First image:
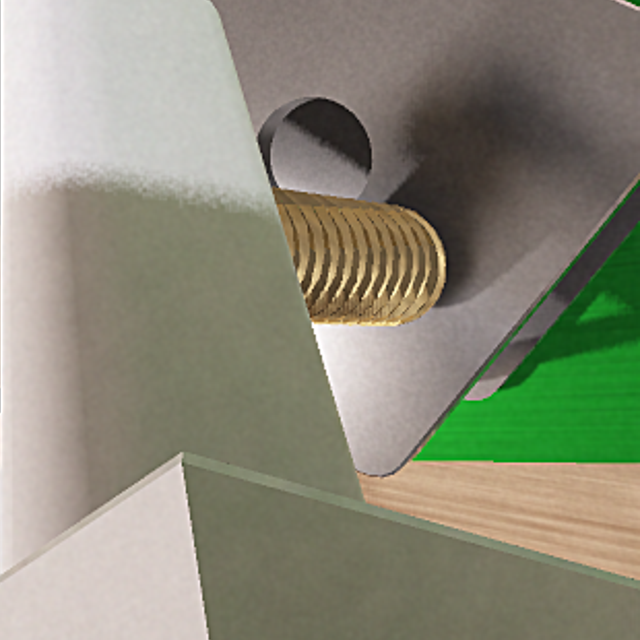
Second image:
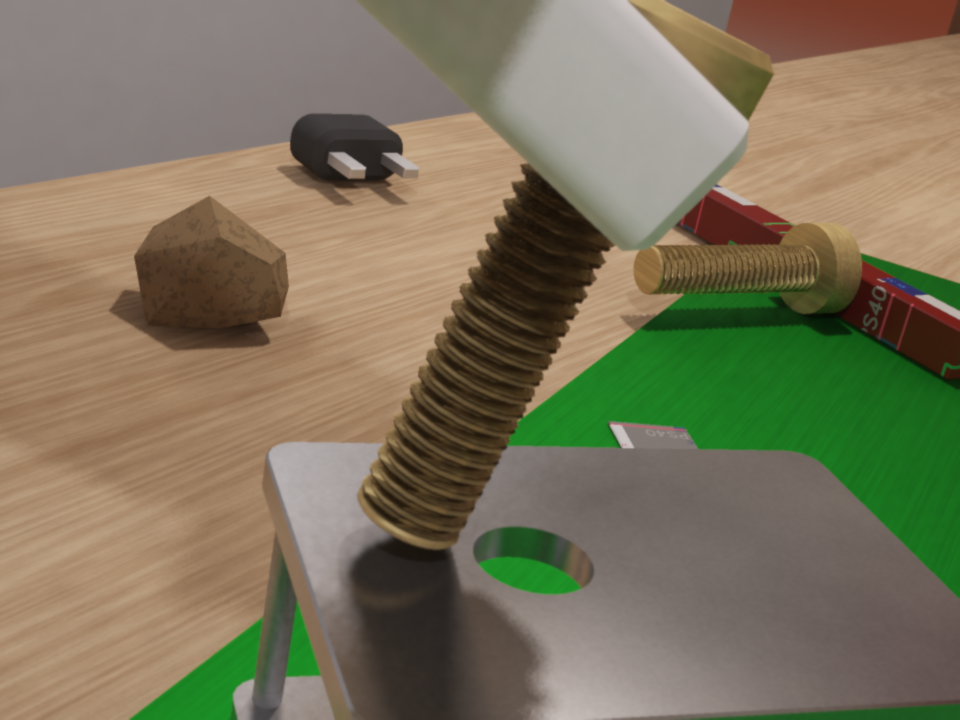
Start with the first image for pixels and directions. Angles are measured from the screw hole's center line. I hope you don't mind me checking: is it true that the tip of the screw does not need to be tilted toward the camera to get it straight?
Yes
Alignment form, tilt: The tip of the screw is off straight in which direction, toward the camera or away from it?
The tip is off straight by 12° toward the camera.
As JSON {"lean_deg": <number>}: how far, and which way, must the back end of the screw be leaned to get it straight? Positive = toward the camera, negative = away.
{"lean_deg": 12}
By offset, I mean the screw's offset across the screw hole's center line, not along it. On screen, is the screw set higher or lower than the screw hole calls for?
lower
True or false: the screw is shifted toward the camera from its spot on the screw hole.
True
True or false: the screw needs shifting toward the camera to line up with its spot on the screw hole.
False
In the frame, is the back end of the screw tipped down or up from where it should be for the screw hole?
up
